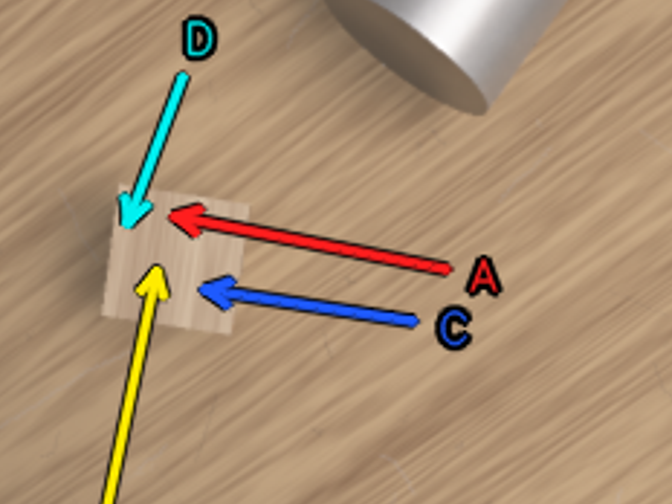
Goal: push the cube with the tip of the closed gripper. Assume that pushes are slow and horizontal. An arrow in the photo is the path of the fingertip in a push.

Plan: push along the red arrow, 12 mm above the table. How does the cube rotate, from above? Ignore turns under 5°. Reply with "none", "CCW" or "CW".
CCW
